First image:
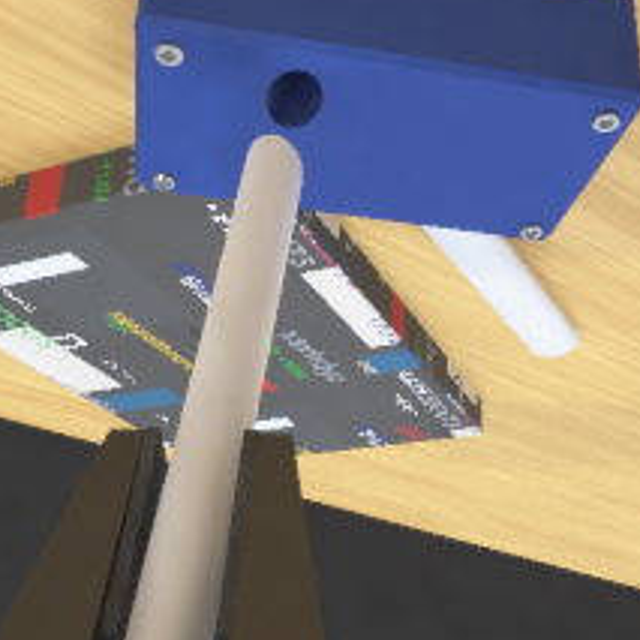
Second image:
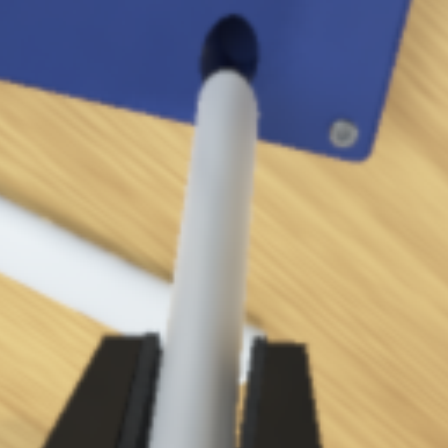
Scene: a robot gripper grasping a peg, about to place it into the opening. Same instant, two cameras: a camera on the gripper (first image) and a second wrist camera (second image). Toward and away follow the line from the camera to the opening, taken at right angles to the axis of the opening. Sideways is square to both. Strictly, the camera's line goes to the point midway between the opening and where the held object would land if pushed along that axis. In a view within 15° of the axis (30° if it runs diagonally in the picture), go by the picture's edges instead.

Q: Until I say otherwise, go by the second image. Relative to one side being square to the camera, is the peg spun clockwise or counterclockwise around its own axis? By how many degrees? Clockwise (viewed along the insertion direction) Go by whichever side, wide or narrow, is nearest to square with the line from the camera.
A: 7° counterclockwise
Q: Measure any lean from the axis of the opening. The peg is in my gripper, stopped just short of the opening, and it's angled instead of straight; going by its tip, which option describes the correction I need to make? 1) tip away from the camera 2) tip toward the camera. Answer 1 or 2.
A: 1
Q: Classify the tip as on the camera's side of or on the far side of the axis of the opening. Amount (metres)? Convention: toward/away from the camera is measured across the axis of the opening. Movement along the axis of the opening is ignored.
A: 0.0019 m to the far side
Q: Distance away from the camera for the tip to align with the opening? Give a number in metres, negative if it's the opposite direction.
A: -0.0019
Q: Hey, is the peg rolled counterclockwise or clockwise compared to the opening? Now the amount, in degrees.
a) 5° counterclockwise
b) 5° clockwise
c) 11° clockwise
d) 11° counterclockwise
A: d
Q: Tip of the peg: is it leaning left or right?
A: Left.
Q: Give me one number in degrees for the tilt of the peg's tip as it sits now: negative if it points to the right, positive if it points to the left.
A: +9°
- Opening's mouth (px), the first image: [294, 100]
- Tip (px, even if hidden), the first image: [275, 167]
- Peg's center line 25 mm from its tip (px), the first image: [248, 287]
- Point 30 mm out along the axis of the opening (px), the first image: [283, 258]
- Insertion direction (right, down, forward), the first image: [0.04, -0.90, 0.43]
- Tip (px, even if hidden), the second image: [228, 110]
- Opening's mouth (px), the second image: [229, 59]
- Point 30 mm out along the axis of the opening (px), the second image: [199, 127]
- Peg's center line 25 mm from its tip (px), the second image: [217, 217]
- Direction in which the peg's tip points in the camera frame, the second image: [-0.03, -0.65, 0.76]
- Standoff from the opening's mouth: 0.0155 m
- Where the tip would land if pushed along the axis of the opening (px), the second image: [241, 77]
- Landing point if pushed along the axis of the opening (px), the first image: [281, 88]
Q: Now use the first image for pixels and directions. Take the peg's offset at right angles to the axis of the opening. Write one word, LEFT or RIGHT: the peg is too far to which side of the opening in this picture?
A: LEFT
